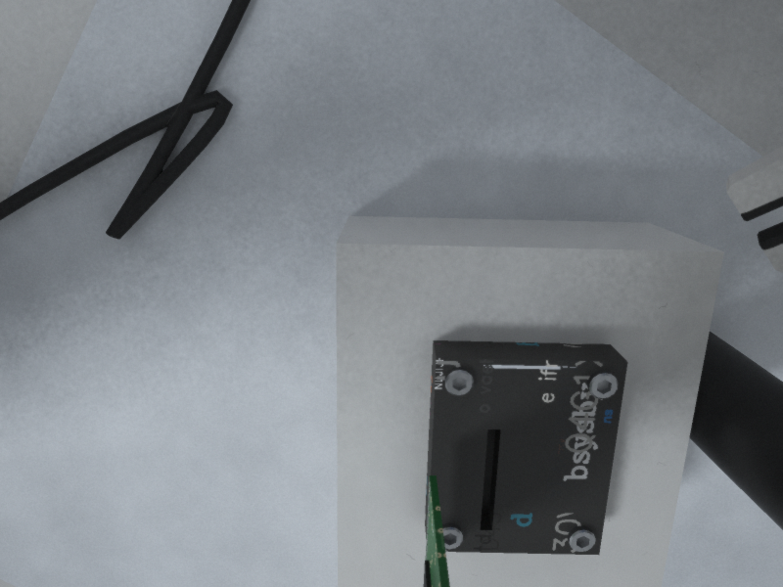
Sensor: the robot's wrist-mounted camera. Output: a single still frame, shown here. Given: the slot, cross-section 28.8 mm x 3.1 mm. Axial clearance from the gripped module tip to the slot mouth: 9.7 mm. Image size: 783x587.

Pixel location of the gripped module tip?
[430, 525]
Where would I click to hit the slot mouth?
[490, 481]
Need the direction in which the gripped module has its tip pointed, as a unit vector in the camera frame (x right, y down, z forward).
[0.00, -0.28, 0.96]
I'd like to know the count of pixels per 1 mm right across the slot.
4.1
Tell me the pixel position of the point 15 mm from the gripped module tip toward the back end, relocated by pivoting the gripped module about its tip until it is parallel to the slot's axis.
[434, 573]
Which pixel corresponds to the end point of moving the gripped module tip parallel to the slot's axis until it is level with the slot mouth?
[427, 500]
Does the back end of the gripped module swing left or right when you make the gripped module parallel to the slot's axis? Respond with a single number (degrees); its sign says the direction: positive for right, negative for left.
-0.1
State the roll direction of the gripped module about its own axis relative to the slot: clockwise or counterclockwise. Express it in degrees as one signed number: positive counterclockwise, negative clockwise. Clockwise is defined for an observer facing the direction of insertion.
0.0
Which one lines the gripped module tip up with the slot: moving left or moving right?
Right
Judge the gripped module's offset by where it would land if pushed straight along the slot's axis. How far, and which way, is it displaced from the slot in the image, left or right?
16 mm left
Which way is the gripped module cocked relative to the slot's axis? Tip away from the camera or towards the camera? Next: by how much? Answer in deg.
Away, 0.1°
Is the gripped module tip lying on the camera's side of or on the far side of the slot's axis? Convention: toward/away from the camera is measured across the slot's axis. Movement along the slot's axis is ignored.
Far side
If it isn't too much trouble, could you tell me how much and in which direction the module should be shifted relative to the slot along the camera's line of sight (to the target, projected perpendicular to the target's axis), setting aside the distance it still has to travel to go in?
3 mm toward the camera
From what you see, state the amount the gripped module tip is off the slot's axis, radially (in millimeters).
16 mm
